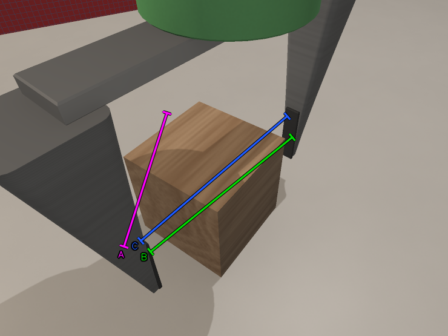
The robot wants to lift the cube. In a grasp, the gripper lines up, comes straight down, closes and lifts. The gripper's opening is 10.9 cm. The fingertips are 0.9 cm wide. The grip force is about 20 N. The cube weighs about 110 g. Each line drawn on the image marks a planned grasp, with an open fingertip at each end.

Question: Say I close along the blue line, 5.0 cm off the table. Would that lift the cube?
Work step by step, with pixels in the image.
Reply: Open fingertips: (140, 240) and (287, 116)
Way in: clear.
The fingers overlap it by 0.7 cm from their tips.
Width at the pads: 5.7 cm
Once gripped, the pads press on it about 5° from head-on.
Weight: about 110 g
Center of mass: (209, 185), 1.2 cm horizontally from the middle of where it's gripped
The pads can hold that.
Answer: Yes.
